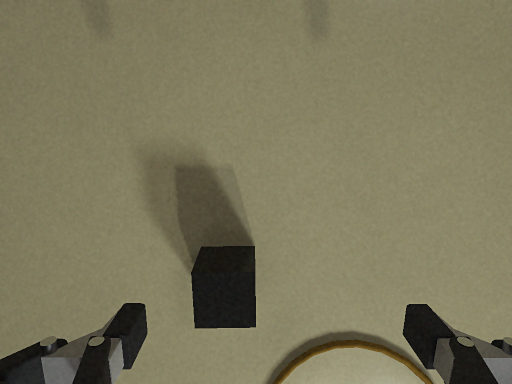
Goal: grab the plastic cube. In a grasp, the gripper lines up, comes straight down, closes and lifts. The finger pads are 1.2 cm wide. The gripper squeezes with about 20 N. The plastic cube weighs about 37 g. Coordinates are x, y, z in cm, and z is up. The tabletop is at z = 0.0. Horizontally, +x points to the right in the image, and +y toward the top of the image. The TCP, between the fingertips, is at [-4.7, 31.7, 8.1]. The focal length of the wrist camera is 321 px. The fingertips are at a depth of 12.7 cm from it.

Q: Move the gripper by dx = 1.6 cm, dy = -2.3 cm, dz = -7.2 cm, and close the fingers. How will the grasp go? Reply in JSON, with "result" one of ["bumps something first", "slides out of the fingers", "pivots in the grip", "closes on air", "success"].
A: {"result": "bumps something first"}

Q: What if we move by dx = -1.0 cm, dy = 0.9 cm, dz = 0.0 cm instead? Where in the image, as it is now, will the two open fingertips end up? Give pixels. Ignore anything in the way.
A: [120, 299] and [382, 300]

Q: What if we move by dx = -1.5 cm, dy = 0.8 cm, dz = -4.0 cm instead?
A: [141, 255] and [340, 256]

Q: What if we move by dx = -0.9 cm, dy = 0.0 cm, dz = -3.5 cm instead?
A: [151, 275] and [354, 276]
